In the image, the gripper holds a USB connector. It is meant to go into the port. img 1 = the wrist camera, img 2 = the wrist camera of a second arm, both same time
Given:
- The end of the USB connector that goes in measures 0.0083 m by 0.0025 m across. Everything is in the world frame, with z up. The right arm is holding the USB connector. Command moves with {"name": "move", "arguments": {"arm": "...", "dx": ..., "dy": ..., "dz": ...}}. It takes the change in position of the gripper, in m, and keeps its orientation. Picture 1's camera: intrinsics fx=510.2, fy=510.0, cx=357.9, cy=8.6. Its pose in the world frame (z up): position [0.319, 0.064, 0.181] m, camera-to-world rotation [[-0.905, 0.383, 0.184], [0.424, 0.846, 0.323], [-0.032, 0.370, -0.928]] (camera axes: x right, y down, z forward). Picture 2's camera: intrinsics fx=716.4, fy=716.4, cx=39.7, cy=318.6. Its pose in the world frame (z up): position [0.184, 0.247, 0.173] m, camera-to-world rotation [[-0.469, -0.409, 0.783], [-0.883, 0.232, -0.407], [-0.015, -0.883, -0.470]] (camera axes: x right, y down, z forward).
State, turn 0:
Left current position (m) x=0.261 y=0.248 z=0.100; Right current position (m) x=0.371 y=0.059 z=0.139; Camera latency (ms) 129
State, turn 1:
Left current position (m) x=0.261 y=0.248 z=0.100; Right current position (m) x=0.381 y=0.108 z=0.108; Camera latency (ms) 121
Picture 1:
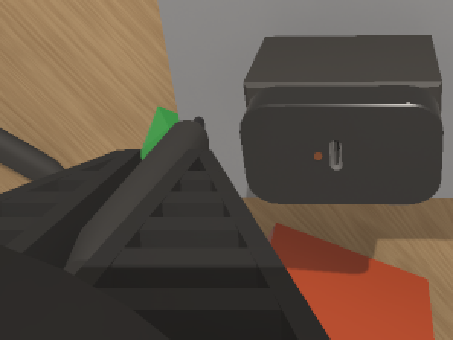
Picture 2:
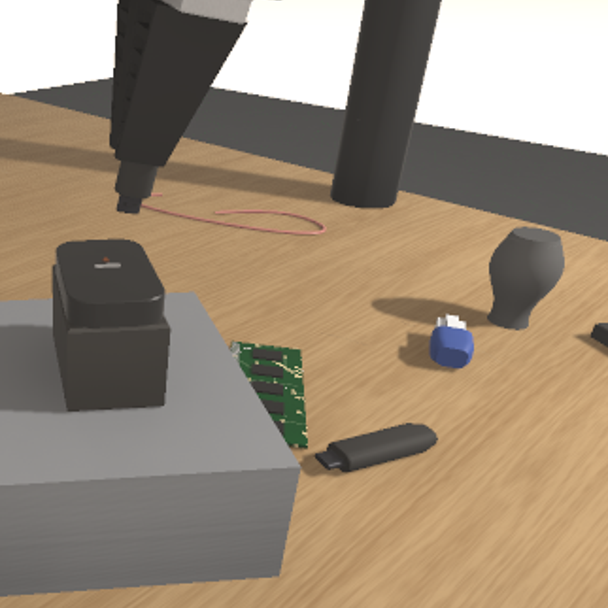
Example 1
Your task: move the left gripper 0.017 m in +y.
{"name": "move", "arguments": {"arm": "left", "dx": 0.000, "dy": 0.017, "dz": 0.000}}
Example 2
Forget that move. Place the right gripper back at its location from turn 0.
{"name": "move", "arguments": {"arm": "right", "dx": -0.010, "dy": -0.049, "dz": 0.031}}
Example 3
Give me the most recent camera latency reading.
121 ms
